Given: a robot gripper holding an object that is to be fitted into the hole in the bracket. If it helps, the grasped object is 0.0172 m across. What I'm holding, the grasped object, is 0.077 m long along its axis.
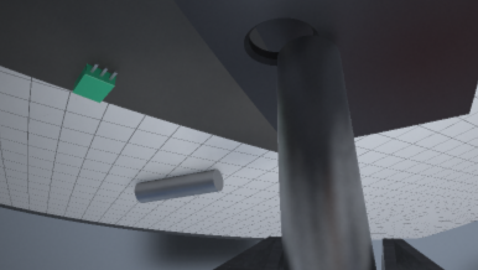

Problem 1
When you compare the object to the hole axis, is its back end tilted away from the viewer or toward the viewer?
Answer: toward
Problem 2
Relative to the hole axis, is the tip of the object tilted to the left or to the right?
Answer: right
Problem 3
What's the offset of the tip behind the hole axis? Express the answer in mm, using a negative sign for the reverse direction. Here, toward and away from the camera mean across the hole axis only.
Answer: 4.3
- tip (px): (308, 60)
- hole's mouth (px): (281, 43)
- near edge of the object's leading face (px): (307, 35)
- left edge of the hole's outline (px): (249, 47)
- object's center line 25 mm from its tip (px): (315, 135)
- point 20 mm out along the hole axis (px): (286, 109)
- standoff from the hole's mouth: 3.0 mm
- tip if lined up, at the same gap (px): (282, 52)
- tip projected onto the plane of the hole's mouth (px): (308, 51)
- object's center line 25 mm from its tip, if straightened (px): (318, 144)
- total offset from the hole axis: 8.1 mm
